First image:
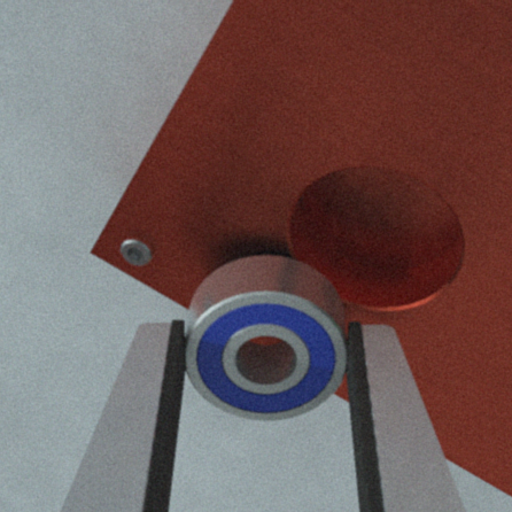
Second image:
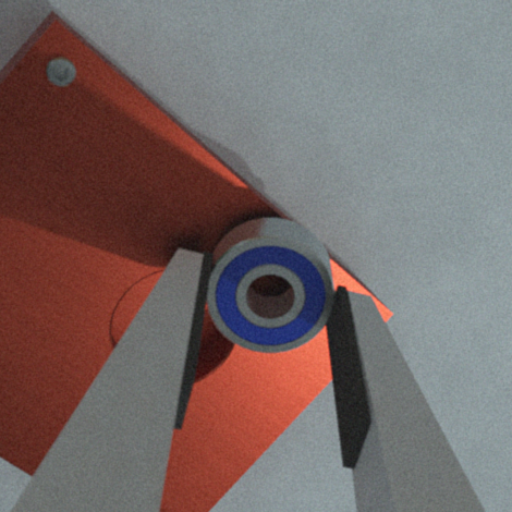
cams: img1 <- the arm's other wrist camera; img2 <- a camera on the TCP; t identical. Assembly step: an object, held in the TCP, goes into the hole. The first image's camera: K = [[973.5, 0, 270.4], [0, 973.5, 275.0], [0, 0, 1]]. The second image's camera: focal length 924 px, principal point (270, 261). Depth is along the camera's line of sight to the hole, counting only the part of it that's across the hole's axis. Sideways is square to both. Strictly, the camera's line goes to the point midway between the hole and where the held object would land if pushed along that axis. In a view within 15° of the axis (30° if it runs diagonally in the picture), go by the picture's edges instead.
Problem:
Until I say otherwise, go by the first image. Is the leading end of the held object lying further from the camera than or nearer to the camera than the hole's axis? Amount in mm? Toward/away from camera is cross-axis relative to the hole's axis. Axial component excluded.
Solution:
16 mm further
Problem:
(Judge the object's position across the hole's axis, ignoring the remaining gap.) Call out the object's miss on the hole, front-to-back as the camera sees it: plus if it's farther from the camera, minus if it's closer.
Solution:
+16 mm
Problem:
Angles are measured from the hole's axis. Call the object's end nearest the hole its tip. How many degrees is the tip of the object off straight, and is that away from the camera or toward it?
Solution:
9°, away from the camera
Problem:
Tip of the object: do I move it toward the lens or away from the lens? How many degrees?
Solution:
Toward the lens, 9°
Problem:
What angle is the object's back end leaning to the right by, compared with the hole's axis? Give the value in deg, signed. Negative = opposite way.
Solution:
12
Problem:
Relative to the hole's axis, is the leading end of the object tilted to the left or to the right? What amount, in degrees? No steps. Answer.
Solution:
12° left
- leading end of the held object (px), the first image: (266, 321)
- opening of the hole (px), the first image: (373, 242)
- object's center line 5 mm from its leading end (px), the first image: (266, 343)
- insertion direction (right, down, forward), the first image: [0.23, -0.62, 0.75]
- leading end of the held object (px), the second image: (270, 275)
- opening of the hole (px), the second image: (175, 329)
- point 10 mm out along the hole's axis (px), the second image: (184, 353)
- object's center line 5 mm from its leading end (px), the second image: (270, 287)
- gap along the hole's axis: 3 mm
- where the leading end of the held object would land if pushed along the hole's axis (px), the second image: (265, 269)
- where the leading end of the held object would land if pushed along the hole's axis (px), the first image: (271, 306)
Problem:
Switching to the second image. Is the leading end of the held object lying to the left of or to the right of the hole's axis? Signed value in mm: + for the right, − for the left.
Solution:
19
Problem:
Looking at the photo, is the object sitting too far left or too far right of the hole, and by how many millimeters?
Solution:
Too far right, 19 mm
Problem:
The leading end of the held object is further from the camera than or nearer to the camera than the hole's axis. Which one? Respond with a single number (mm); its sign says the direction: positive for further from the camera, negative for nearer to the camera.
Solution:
-2
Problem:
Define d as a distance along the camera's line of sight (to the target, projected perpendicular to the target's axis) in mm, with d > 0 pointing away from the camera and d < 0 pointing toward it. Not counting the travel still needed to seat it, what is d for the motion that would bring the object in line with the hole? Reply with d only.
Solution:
2
